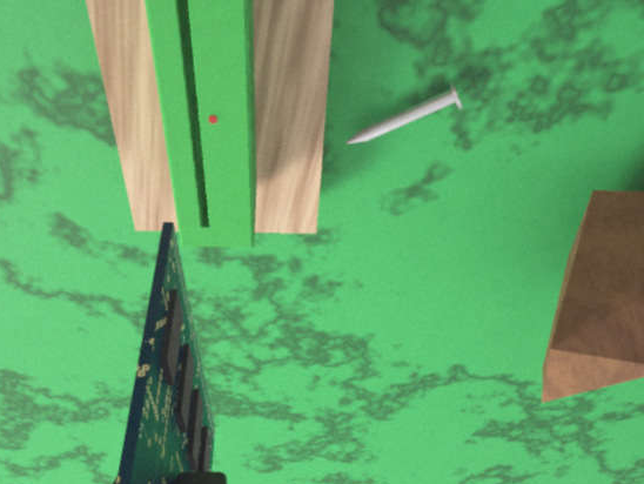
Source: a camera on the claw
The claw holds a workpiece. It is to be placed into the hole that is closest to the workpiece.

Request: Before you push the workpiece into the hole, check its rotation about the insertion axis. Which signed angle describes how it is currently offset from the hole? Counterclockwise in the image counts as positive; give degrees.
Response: +2°

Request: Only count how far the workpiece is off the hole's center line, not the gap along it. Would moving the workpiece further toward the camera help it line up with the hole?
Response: Yes

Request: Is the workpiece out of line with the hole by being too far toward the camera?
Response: No

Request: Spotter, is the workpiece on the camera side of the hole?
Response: No

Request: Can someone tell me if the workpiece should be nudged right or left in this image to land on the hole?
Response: It should be nudged left.
